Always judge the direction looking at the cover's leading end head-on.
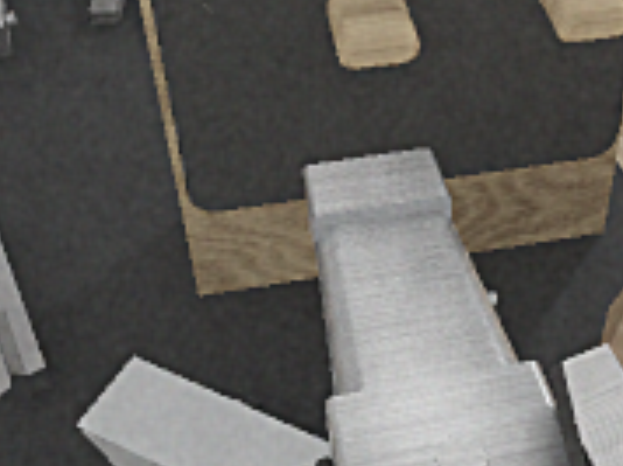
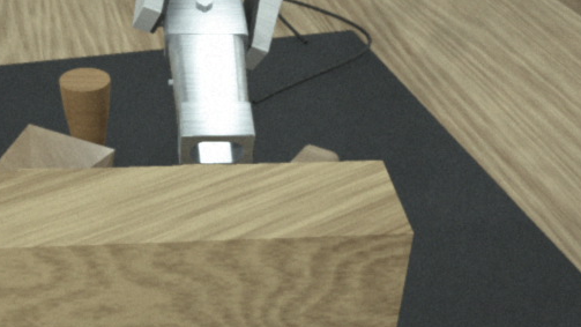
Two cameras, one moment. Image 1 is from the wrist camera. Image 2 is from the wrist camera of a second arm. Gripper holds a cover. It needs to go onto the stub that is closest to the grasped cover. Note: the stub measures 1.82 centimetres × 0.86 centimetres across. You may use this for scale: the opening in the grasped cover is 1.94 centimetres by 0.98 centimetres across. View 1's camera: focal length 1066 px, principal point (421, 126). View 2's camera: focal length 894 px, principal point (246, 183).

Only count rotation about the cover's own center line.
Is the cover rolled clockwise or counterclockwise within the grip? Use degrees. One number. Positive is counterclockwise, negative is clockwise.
+20.5
